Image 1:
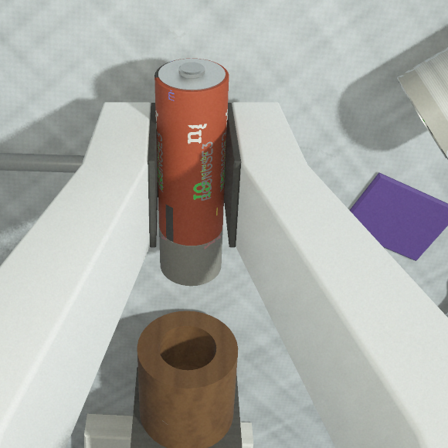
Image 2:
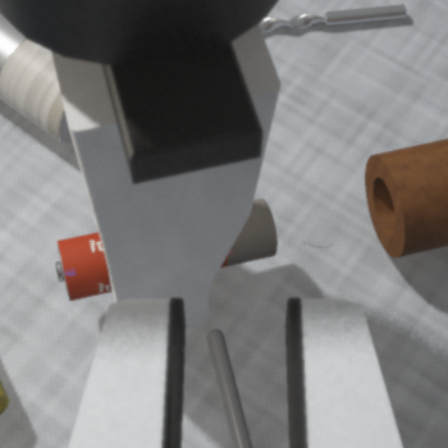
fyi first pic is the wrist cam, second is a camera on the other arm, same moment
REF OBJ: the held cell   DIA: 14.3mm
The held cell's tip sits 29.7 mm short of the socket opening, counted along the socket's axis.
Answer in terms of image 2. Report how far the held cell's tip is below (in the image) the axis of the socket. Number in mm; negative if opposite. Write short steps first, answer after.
Leading end at x=269, y=226, socket at x=383, y=206
Gap along the axis ≈ 29.7 mm
Pushed straight in, it lands at x=384, y=200
Its miss has a component of 5.3 px up in the image
Scale that way ≈ 4.06 px/mm
Offset = 5.3 / 4.06 = 1.3 mm
Final answer: -1.3
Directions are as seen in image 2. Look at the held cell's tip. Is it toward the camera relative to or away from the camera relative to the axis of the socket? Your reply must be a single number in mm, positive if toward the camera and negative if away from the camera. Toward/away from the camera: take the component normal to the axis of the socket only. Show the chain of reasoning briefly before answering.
Image 2: leading end at x=269, y=226, socket at x=383, y=206
Image 1: leading end at x=190, y=265, socket at x=187, y=347
Let g be the gap along the axis, d the offset away from image 2's camera, and s the offset downward in image 2
s ≈ -1.3 mm
In image 2 it looks 27.7 mm out along the axis: 0.95 g + 0.31 d = 27.7
In image 1 it looks 18.5 mm out along the axis: 0.67 g + 0.66 d + 0.33 s = 18.5
Solving: g = 29.6 mm, d = -1.4 mm
Final answer: 1.4
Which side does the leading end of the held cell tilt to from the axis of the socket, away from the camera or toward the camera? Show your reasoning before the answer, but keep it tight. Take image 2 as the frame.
If it were straight, the held cell would be seen about 79° from end-on
It's seen about 76° from end-on
Its rear end leans 79 - 76 = 3° toward the camera, so its leading end points away from the camera
Final answer: Away
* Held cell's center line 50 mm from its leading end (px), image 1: x=191, y=73
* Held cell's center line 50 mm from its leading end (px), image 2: x=62, y=271
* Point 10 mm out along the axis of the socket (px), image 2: x=345, y=215
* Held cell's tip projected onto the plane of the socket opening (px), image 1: x=189, y=353
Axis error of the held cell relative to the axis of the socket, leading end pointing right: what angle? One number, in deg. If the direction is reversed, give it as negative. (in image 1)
1
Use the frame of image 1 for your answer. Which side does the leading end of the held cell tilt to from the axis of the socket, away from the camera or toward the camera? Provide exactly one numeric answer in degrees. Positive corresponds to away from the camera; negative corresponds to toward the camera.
3
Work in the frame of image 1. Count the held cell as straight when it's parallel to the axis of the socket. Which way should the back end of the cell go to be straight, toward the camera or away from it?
Away from the camera, by 3°.
